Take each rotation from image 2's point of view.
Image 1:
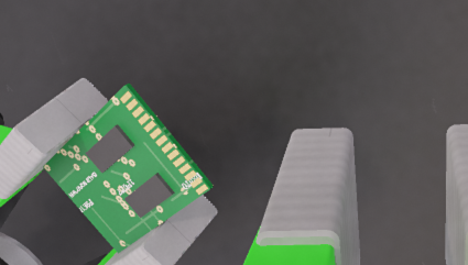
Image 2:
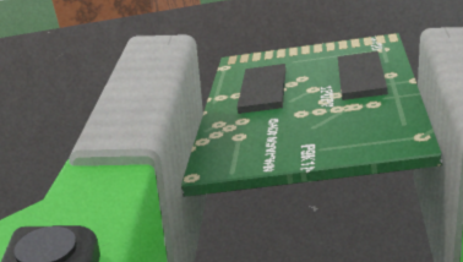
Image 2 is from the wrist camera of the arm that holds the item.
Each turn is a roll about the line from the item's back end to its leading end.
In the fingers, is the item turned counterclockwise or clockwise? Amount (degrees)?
6.9° counterclockwise
